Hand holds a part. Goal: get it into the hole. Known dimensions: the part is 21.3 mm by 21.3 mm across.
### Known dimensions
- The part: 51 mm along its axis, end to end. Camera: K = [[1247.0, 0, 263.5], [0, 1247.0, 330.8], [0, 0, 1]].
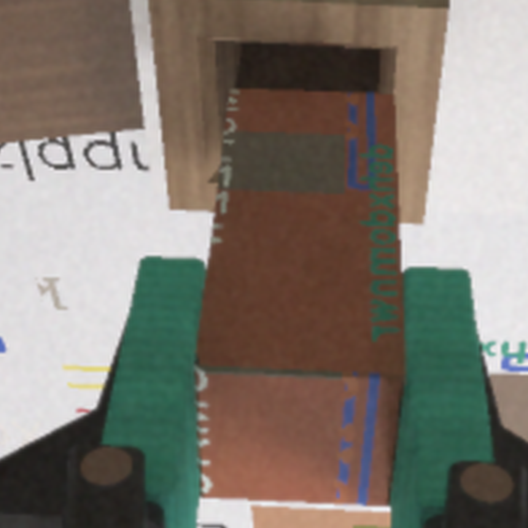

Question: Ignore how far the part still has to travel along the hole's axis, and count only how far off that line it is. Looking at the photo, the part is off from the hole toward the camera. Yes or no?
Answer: No
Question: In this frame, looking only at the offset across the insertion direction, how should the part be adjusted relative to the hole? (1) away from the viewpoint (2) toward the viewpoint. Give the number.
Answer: 2
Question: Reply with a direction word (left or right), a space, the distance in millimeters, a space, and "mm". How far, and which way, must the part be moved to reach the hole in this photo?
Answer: left 2.4 mm
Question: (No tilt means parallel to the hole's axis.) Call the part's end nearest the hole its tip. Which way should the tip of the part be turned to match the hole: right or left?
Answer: Right
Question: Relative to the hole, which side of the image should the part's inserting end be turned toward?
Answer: Right
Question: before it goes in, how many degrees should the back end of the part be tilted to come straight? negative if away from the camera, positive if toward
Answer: -6°
